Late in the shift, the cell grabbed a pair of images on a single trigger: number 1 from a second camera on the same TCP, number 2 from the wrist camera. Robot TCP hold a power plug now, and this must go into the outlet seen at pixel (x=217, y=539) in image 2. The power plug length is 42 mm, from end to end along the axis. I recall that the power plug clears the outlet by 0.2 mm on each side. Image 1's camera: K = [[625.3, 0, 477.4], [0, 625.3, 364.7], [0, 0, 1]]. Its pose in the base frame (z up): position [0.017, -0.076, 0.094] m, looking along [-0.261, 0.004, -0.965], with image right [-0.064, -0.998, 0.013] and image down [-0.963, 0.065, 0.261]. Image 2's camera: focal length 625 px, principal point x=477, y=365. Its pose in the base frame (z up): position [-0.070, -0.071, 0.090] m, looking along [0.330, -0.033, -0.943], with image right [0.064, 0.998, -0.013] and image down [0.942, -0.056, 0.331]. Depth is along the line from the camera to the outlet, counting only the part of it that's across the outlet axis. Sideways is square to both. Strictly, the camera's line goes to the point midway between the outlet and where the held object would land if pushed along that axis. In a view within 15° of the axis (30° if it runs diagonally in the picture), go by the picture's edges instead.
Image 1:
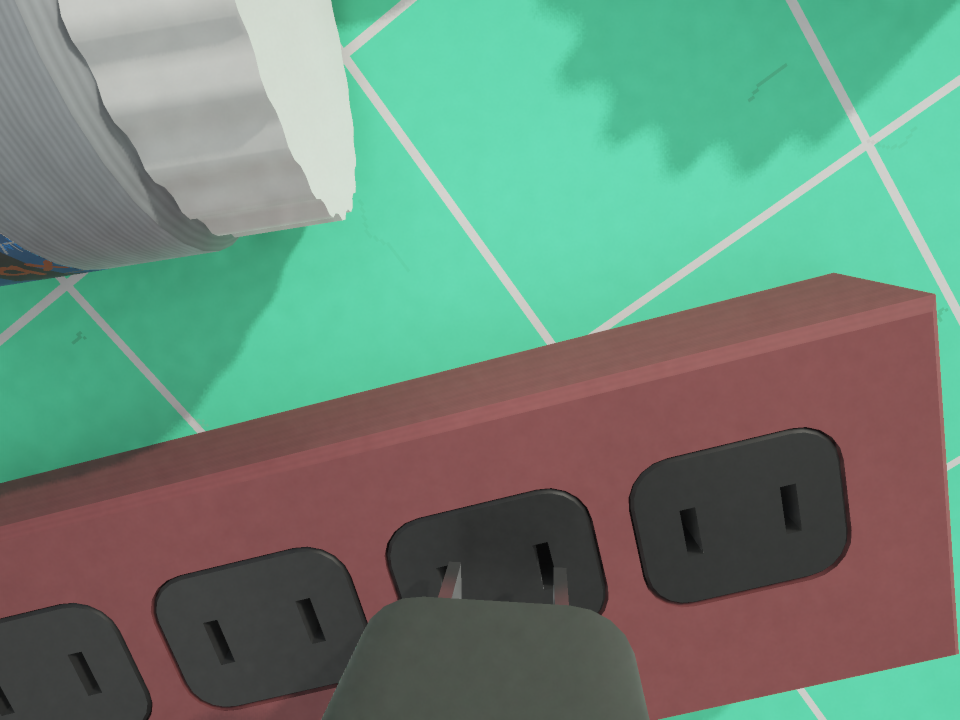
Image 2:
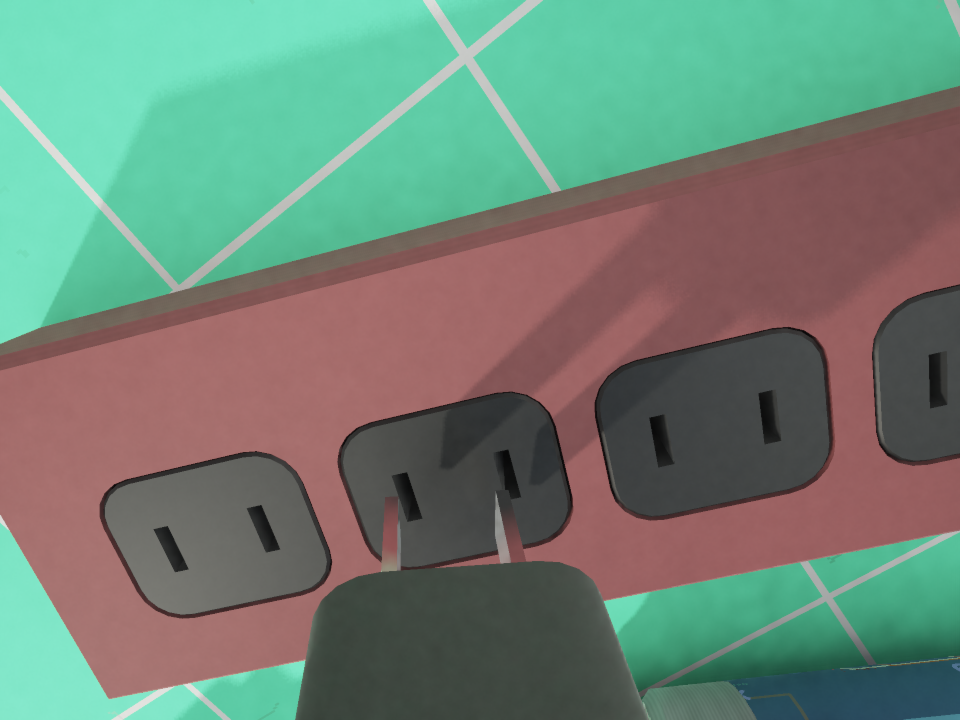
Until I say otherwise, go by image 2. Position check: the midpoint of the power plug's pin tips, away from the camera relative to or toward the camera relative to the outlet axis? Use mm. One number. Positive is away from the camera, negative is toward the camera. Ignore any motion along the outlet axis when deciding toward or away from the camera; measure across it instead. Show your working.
Image 2: tip at x=447, y=513, outlet at x=217, y=539
Image 1: tip at x=507, y=587, outlet at x=741, y=520
Let g be the gap along the axis, d the offset away from image 2's camera, and s the offset to the right in image 2
s ≈ 24.6 mm
In image 2 it looks -14.6 mm out along the axis: 0.65 g + 0.74 d - 0.16 s = -14.6
In image 1 it looks -9.3 mm out along the axis: 0.59 g - 0.35 d - 0.72 s = -9.3
Solving: g = 3.8 mm, d = -17.7 mm
Answer: -17.7
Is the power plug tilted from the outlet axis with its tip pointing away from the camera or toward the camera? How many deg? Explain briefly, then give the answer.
Tip at x=447, y=513
20 mm back along its center line: x=460, y=654
If it were straight, that would be at x=434, y=640
The difference has a component of 6.1 px away from the camera
At about 9.31 px/mm, that's 6.1 / 9.31 = 0.7 mm
Its tail end leans asin(0.7 / 20) = 2° that way, so its tip points toward the camera
Answer: Toward, 2°
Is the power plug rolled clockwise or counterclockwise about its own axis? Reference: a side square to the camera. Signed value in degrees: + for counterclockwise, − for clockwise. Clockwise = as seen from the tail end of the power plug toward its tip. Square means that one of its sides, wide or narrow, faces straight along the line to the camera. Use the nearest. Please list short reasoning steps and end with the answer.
Across its tip, its midline runs from x=386, y=517 to x=507, y=509
Square to the camera, that would run from x=387, y=520 to x=507, y=506
So it's rolled about 3° clockwise
Answer: -3
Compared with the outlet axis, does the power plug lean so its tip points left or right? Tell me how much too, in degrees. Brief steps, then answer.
Tip at x=447, y=513
20 mm back along its center line: x=460, y=654
If it were straight, that would be at x=434, y=640
The difference has a component of 31.3 px right
At about 11.11 px/mm, that's 31.3 / 11.11 = 2.8 mm
Its tail end leans asin(2.8 / 20) = 8° that way, so its tip points left
Answer: Left, 8°
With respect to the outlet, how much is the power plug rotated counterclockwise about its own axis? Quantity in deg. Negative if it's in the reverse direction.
-14
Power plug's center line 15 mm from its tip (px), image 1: x=498, y=666
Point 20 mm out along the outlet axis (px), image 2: x=133, y=661
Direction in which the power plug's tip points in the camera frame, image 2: [-0.10, -0.41, 0.91]
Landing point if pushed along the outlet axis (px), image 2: x=449, y=495
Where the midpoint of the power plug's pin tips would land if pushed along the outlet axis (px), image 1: x=505, y=568
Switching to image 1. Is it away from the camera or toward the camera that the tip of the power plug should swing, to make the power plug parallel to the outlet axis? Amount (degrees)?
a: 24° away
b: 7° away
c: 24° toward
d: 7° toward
d
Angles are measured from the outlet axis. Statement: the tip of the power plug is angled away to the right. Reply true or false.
true
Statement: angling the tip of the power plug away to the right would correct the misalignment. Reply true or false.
false
